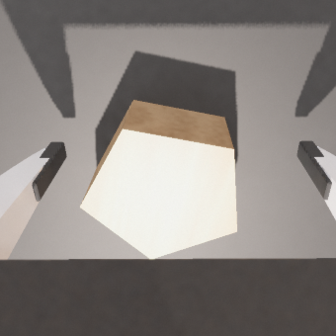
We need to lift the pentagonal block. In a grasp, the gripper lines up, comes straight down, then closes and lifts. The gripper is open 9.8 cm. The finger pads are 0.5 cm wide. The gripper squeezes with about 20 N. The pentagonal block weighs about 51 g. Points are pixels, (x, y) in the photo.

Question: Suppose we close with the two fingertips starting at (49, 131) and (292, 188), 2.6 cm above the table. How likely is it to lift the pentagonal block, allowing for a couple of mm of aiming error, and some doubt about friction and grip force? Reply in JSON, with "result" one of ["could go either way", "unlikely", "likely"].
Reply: {"result": "could go either way"}
